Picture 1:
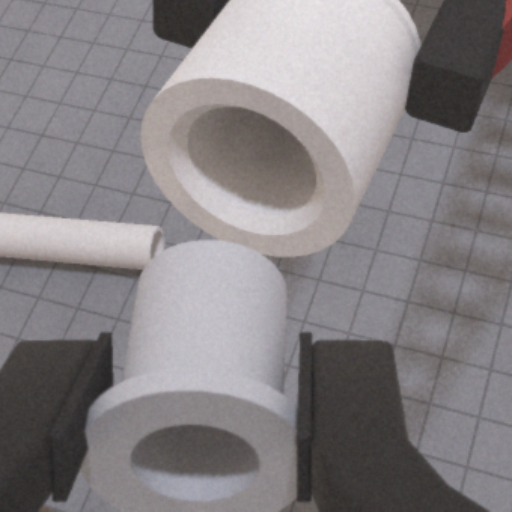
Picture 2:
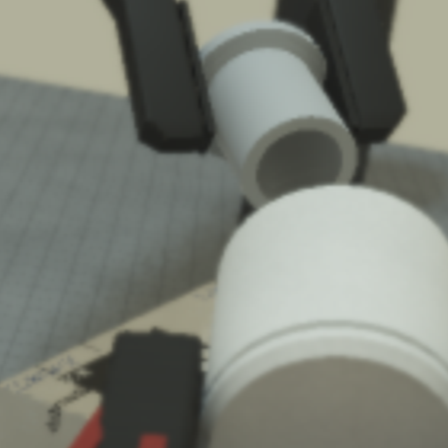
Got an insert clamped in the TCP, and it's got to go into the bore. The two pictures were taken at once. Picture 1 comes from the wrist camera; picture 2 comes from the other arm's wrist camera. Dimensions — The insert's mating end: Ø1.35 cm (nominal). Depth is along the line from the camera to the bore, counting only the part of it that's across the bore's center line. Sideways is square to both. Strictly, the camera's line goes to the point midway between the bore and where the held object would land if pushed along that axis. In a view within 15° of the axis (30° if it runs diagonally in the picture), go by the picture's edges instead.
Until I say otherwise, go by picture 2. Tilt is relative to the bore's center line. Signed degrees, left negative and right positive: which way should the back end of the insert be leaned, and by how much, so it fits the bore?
+20°
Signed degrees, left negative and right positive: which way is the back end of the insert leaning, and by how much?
-20°
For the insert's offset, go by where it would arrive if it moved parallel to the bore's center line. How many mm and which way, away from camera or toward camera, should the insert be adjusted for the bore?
3.5 mm away from the camera.
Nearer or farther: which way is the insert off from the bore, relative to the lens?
Nearer
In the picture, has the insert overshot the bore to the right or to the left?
It has overshot to the left.
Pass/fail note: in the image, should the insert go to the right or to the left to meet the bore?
To the right
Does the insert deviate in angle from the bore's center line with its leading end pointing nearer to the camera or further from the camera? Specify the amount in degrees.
4° further
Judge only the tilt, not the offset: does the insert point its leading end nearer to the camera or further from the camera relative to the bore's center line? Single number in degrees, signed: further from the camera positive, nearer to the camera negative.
4
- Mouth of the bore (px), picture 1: (244, 172)
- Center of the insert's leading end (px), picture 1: (212, 292)
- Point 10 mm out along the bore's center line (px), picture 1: (204, 237)
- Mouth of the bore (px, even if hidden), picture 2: (338, 290)
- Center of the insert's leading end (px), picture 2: (299, 168)
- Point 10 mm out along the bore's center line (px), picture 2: (339, 237)
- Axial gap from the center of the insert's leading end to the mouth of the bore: 18.3 mm
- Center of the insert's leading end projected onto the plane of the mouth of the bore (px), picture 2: (294, 259)
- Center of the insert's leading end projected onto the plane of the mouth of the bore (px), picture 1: (287, 162)
